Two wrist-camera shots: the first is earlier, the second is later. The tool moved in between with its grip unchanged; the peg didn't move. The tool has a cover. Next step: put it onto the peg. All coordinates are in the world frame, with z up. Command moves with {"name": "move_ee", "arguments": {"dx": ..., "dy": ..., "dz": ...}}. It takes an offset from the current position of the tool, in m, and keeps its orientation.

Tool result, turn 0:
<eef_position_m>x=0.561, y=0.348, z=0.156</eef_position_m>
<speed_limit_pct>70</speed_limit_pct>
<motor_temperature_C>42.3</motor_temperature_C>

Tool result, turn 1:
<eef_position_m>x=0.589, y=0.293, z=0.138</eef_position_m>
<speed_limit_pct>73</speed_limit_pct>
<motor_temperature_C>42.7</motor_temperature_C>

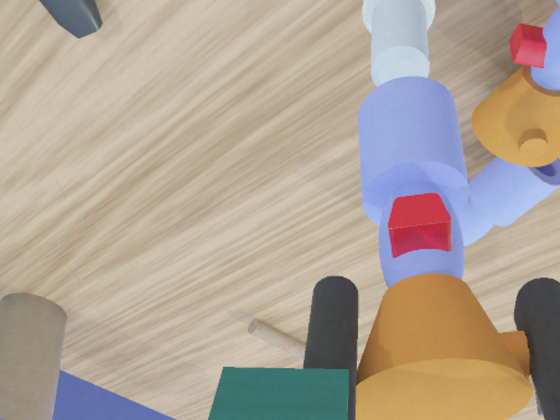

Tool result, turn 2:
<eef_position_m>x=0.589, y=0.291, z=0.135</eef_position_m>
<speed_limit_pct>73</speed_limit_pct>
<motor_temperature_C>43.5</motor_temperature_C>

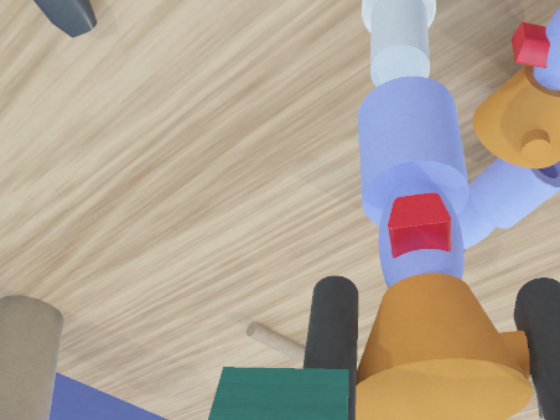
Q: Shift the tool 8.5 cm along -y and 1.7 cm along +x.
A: {"name": "move_ee", "arguments": {"dx": 0.017, "dy": -0.085, "dz": 0.000}}
